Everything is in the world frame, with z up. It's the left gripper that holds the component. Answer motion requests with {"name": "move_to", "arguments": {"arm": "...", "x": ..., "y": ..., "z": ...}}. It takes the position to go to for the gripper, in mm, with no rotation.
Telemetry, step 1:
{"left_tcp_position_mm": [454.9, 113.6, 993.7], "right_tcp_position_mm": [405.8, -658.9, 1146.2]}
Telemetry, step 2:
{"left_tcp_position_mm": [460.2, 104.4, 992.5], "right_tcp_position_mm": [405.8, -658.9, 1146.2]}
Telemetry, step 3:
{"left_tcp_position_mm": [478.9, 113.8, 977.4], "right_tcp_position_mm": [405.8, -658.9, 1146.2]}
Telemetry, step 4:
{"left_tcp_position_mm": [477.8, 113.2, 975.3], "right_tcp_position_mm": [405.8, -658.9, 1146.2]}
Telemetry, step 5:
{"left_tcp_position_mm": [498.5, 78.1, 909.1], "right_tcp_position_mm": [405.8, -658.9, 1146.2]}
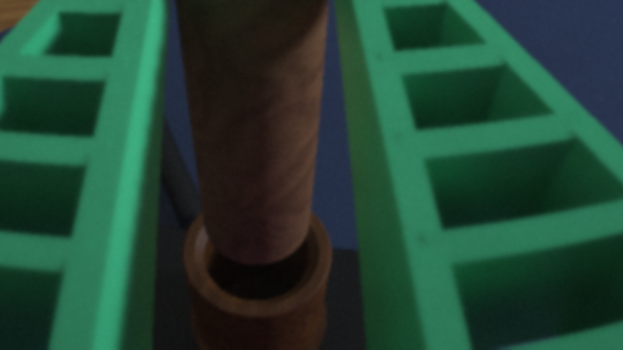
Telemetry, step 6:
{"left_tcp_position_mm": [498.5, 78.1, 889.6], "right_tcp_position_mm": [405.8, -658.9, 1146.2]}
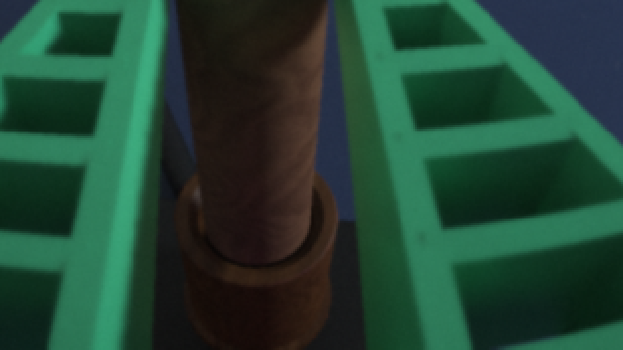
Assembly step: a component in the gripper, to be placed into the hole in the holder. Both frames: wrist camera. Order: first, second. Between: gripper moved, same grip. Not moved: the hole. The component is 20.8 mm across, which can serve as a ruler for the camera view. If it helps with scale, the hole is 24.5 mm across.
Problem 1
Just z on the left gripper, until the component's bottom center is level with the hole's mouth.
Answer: {"name": "move_to", "arguments": {"arm": "left", "x": 498.5, "y": 78.1, "z": 883.9}}
